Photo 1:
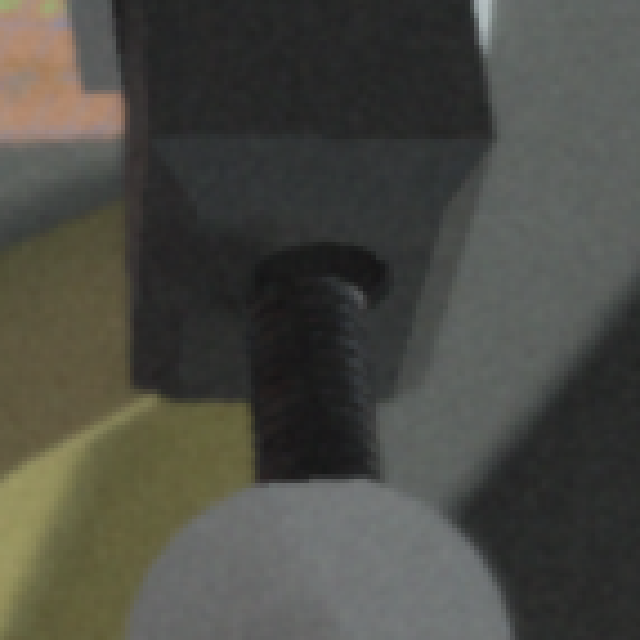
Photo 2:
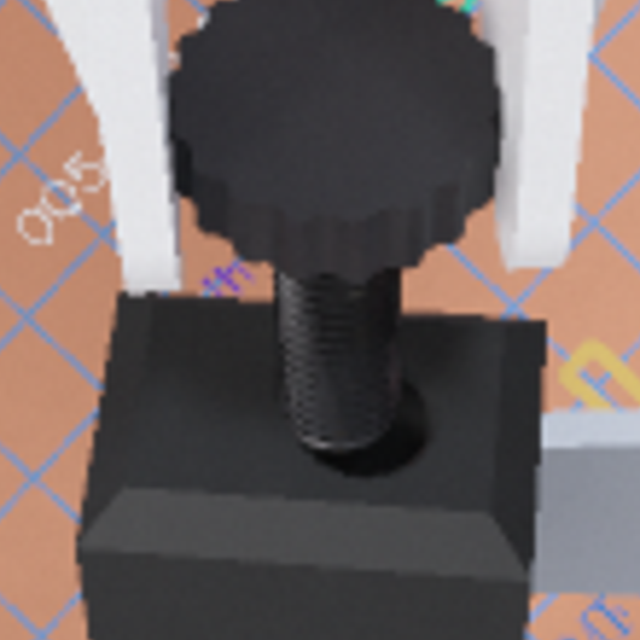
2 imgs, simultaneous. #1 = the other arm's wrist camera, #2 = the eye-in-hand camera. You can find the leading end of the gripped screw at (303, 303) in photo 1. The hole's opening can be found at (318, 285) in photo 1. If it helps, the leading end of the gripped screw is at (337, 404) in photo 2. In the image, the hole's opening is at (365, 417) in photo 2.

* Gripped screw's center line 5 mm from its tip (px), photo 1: (311, 394)
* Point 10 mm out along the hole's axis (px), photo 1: (334, 472)
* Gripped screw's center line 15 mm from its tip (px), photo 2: (336, 209)
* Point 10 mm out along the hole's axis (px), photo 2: (366, 292)
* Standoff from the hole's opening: 0 mm
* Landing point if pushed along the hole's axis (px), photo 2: (337, 405)
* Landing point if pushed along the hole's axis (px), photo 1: (303, 301)
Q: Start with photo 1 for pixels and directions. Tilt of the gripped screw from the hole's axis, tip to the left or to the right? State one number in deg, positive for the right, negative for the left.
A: 0
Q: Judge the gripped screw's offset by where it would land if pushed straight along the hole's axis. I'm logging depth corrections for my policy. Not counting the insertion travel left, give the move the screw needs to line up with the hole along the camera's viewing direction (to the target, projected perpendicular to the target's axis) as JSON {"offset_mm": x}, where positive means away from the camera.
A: {"offset_mm": -1}
